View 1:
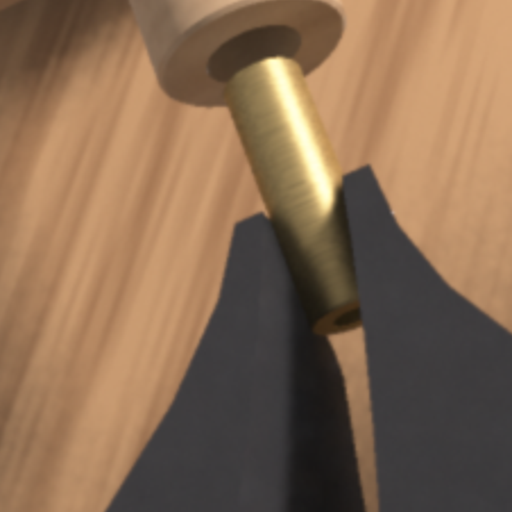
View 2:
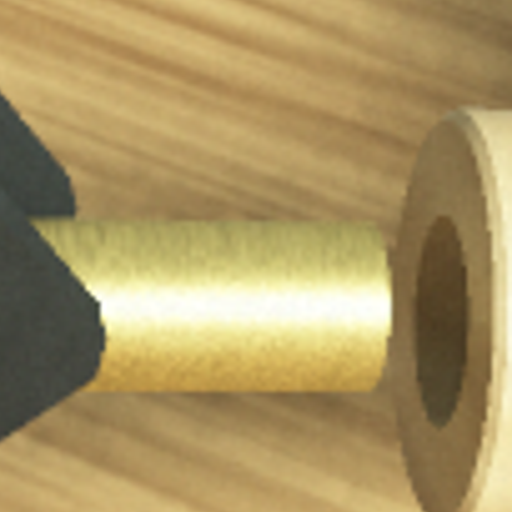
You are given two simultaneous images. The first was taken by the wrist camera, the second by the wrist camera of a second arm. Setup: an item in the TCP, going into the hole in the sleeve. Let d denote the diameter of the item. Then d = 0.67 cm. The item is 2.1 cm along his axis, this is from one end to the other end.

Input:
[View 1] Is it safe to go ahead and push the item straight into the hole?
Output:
Yes. It's lined up and straight, so slide it straight in.
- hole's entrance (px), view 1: (254, 54)
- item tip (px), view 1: (261, 81)
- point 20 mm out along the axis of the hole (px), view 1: (338, 270)
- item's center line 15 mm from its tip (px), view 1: (325, 245)
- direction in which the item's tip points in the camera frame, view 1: [-0.30, -0.81, 0.50]
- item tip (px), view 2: (368, 306)
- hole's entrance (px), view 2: (440, 321)
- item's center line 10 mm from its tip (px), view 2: (115, 305)
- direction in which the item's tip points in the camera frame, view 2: [1.00, 0.00, 0.08]
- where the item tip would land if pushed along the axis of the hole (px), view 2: (441, 307)
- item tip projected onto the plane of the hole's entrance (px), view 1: (250, 52)
